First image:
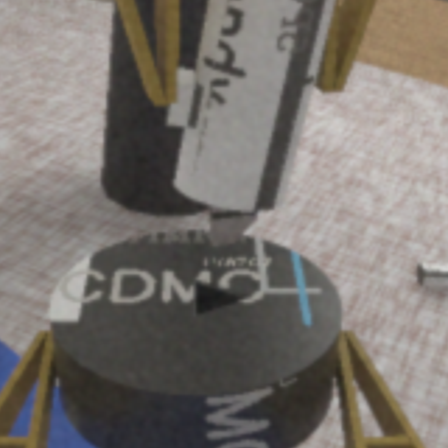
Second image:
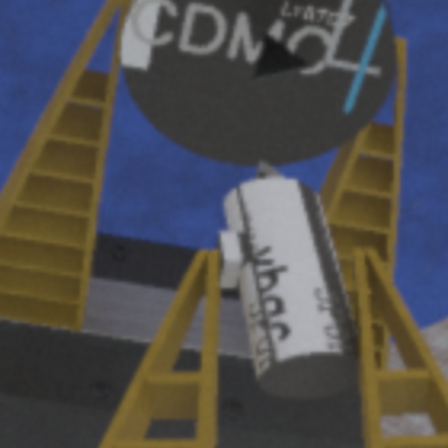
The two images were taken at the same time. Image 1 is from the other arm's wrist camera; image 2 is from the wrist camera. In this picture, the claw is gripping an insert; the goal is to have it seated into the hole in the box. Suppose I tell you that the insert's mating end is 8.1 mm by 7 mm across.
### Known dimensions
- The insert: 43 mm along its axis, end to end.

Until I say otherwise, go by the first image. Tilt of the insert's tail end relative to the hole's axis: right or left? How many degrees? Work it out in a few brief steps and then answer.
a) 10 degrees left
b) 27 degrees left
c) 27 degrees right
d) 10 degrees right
Tip at (218, 241)
30 mm back along its center line: (262, 45)
If it were straight, that would be at (221, 42)
The difference has a component of 40.9 px right
At about 7.69 px/mm, that's 40.9 / 7.69 = 5.3 mm
Its tail end leans asin(5.3 / 30) = 10° that way, so its tip points left
Final answer: d
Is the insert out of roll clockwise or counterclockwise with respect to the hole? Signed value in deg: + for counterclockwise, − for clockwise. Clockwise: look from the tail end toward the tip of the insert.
1
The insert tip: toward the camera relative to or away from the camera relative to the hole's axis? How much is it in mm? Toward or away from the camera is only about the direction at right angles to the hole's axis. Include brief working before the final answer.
The first image: tip at (218, 241), hole at (213, 296)
The second image: tip at (263, 168), hole at (276, 60)
Let g be the gap along the axis, d the offset away from the first image's camera, and s the offset to the right in the first image
s ≈ 0.7 mm
In the first image it looks 8.0 mm out along the axis: 0.83 g + 0.55 d = 8.0
In the second image it looks 18.0 mm out along the axis: 0.58 g - 0.79 d + 0.2 s = 18.0
Solving: g = 16.6 mm, d = -10.4 mm
Final answer: toward, 10.4 mm
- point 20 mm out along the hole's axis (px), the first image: (214, 187)
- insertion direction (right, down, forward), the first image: [0.00, 0.83, 0.56]
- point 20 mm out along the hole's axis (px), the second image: (275, 134)
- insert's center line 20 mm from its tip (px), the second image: (284, 256)
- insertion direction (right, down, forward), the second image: [-0.02, -0.73, 0.69]
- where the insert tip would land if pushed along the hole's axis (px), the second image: (265, 107)
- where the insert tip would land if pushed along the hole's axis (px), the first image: (217, 334)
